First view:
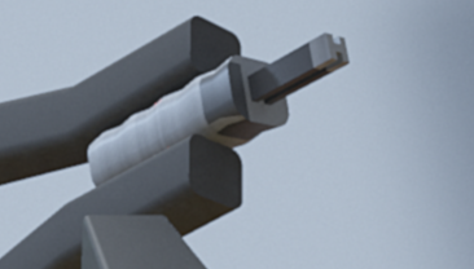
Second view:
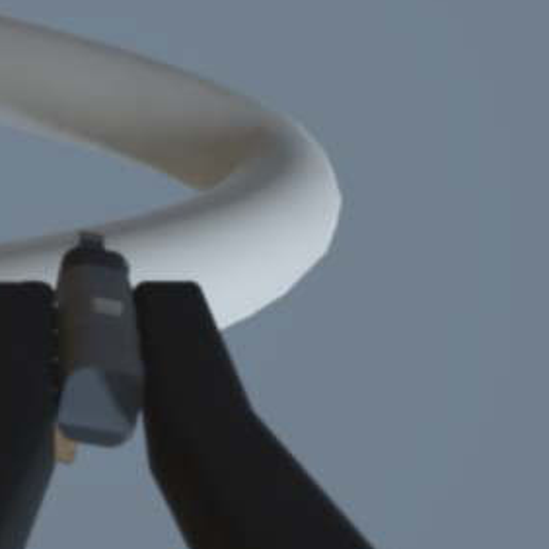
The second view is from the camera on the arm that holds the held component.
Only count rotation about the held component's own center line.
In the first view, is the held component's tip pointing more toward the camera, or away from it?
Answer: Toward

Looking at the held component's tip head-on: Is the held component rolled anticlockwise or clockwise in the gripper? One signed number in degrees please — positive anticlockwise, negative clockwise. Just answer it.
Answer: 11.6

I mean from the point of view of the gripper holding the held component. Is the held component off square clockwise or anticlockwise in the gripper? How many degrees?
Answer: 11.6° clockwise
